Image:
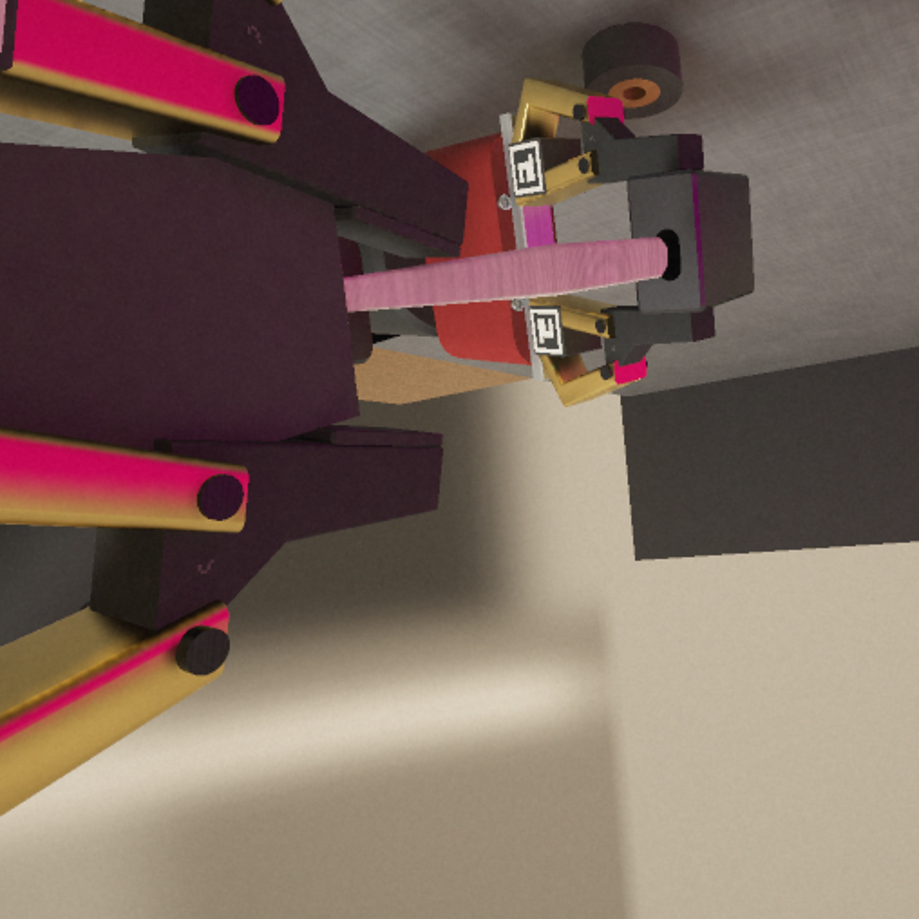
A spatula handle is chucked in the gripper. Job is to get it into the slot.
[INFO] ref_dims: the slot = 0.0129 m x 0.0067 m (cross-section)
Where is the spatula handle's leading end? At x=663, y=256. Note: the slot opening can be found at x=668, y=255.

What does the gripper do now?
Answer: Turn the spatula handle 4° anticlockwise, as seen from its back end. Move the spatula handle 2.9 mm away from the viewer. Then push it straight in.
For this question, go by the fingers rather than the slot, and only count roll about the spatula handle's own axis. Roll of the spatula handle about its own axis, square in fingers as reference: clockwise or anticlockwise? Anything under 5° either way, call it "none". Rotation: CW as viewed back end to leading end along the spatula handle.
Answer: none
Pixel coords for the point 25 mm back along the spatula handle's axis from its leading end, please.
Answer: x=617, y=262
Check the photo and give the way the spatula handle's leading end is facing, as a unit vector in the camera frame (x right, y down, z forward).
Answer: [0.39, -0.25, 0.89]
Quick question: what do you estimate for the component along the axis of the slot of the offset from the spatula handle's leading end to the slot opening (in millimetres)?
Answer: 9.5
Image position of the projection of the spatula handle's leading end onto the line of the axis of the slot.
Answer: x=652, y=257
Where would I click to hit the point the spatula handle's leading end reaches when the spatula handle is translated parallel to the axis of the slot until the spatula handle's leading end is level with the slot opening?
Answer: x=678, y=254
